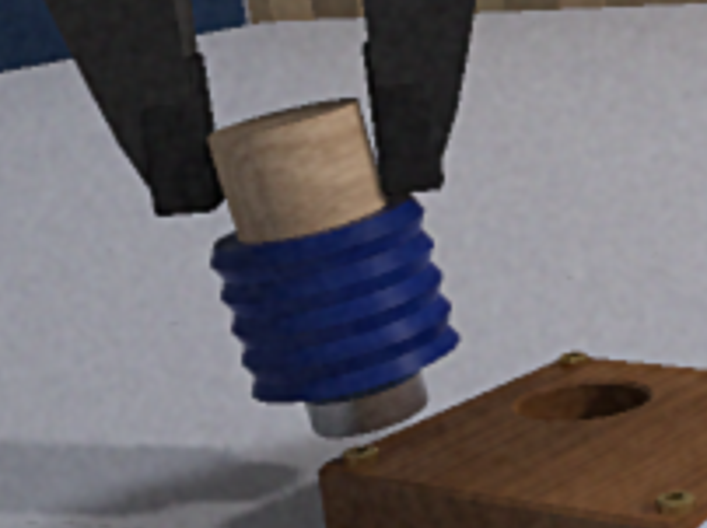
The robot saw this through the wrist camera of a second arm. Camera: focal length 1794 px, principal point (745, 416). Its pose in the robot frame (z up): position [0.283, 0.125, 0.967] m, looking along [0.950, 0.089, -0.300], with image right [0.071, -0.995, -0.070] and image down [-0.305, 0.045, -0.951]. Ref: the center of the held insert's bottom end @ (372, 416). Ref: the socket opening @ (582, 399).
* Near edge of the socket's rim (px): (589, 417)
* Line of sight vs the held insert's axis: 75 deg
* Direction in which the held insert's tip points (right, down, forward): [0.21, 0.93, 0.31]
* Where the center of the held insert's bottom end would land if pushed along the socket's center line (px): (373, 425)

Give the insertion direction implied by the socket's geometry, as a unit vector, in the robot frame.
[0.00, 0.00, -1.00]

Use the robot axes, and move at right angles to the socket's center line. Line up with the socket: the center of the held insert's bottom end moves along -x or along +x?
+x

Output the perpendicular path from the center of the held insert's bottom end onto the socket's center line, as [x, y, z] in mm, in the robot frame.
[8.8, -31.6, 0.0]

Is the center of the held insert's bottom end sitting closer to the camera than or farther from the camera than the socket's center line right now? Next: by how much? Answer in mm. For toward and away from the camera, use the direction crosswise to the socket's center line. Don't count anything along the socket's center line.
Closer, 0.9 mm

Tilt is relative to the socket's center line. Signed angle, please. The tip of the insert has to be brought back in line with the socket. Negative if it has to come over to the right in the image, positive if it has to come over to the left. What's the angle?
8°

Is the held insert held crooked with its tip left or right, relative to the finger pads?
Right
